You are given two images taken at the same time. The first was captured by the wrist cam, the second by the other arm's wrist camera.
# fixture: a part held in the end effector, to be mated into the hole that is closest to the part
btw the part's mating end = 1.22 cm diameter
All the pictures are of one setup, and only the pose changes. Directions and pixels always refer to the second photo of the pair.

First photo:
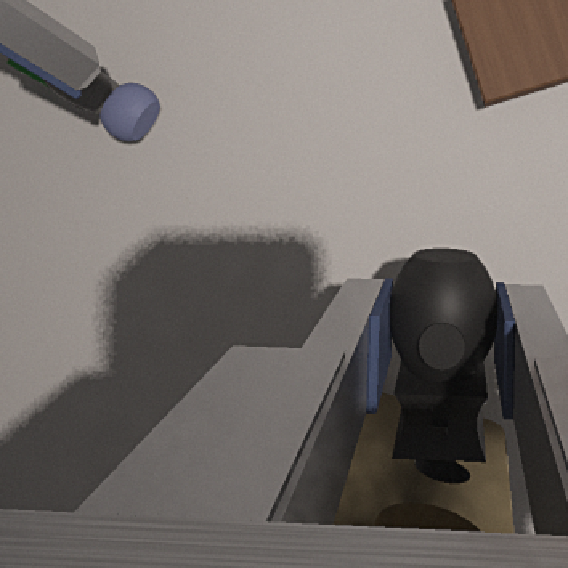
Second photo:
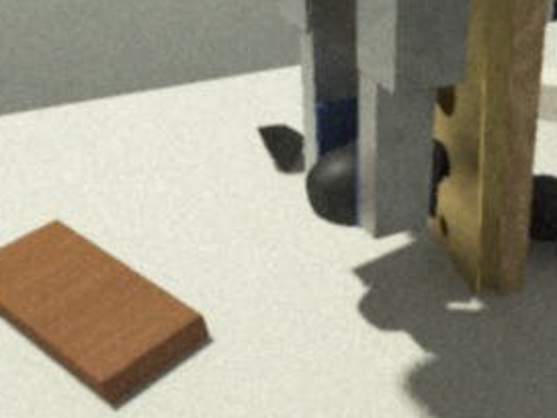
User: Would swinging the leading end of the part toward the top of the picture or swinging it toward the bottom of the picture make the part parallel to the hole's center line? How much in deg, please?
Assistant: 0°

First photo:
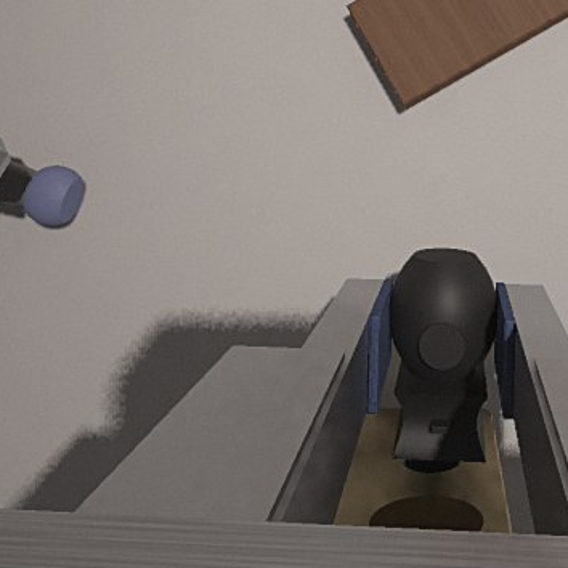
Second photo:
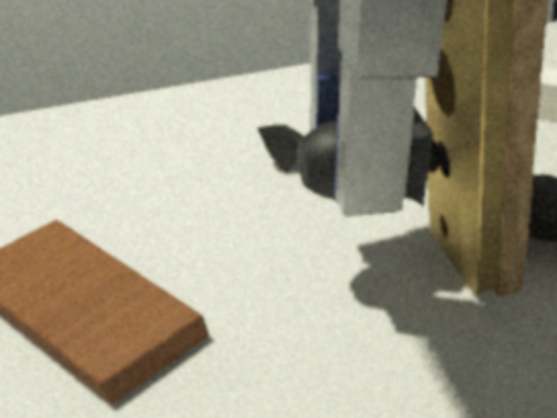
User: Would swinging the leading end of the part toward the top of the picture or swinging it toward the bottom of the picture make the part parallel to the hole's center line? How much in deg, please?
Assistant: up, 9°

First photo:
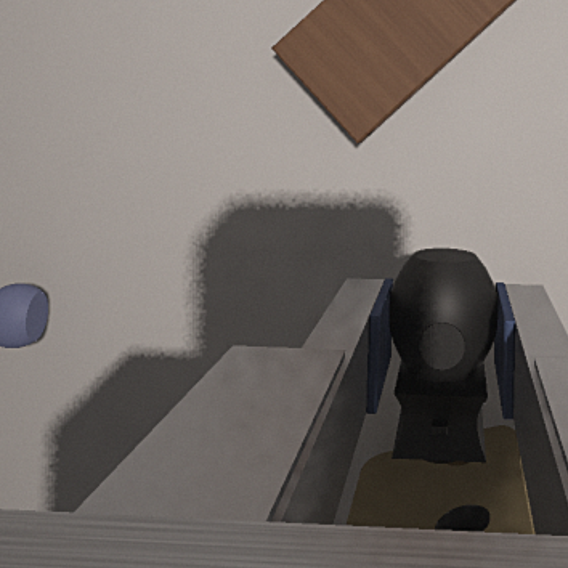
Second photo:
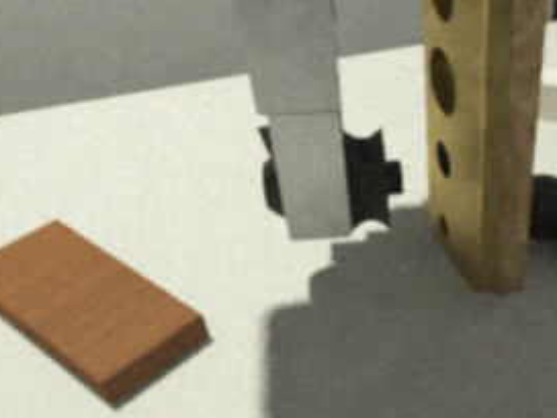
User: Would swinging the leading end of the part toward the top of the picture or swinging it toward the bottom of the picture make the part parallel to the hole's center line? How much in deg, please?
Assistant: up, 9°

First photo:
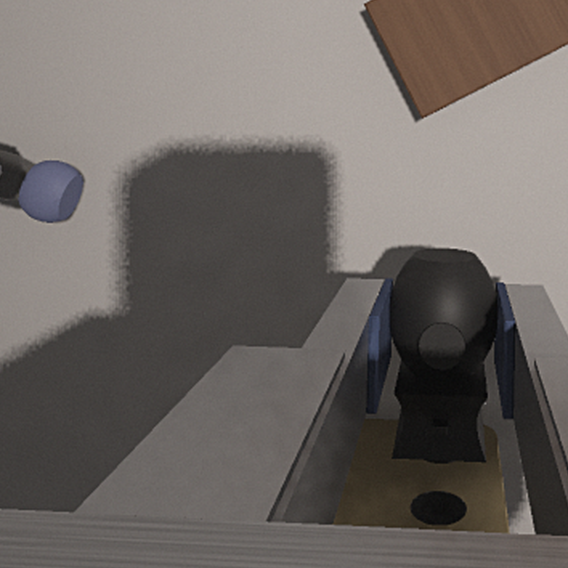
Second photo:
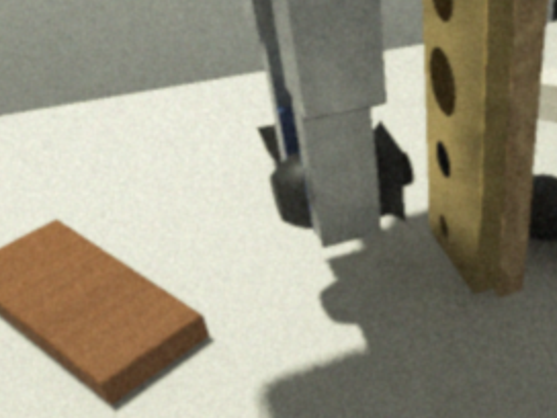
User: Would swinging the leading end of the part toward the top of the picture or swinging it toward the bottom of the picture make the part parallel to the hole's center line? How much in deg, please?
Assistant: 0°

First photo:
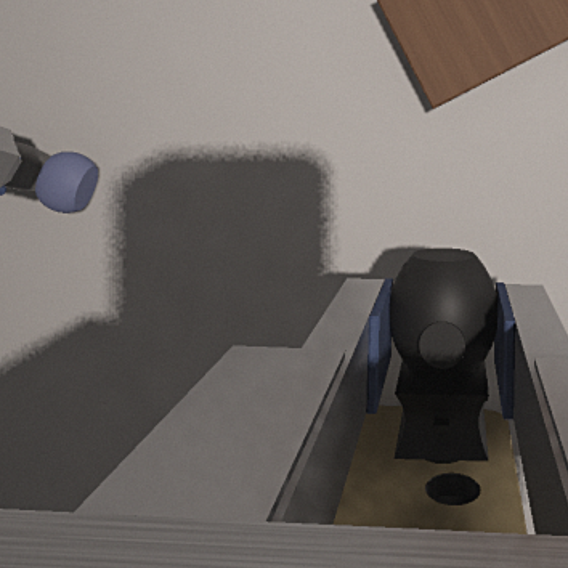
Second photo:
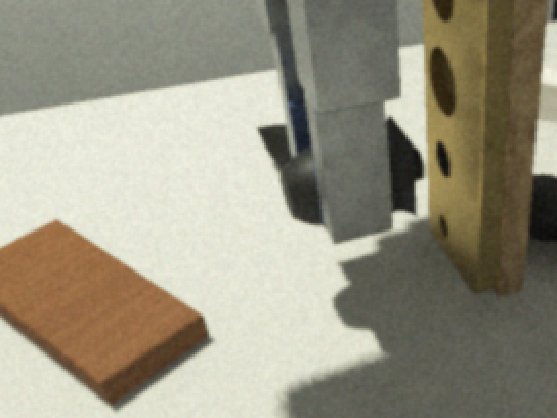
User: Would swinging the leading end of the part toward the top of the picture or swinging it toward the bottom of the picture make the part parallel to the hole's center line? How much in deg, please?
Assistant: down, 1°
